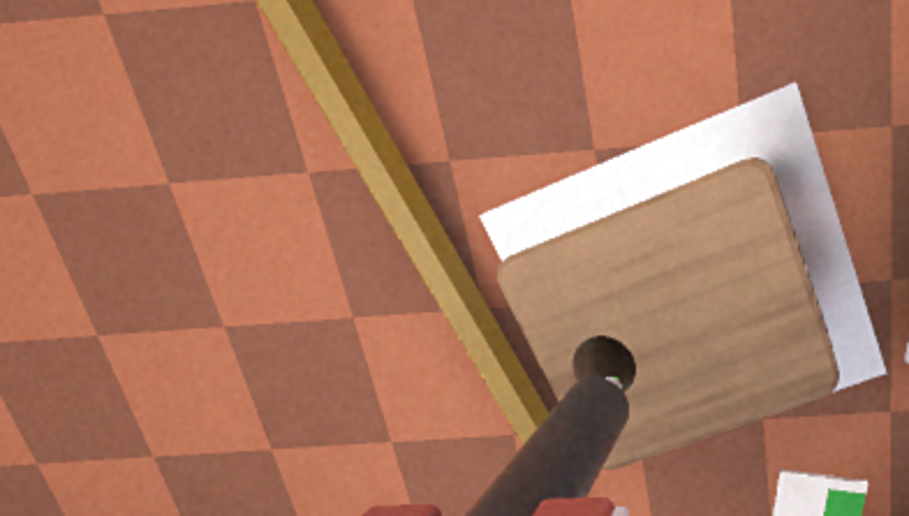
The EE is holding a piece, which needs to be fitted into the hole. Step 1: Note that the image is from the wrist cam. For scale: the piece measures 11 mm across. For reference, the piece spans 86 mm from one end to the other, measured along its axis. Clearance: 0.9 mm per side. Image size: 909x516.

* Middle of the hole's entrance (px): [604, 367]
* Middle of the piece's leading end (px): [616, 379]
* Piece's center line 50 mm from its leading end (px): [534, 502]
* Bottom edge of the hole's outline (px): [607, 397]
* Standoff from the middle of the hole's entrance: 8 mm
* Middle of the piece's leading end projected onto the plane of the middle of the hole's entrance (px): [625, 367]
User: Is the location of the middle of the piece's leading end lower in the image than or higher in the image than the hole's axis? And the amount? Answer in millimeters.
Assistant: 0 mm
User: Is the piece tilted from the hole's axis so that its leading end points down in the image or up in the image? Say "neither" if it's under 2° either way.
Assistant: neither
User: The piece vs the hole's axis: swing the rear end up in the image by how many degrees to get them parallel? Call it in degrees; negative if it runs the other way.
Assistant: 1
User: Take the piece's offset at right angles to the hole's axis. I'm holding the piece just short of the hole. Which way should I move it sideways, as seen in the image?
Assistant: Left.
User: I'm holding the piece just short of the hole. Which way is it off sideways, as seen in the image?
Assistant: Right.
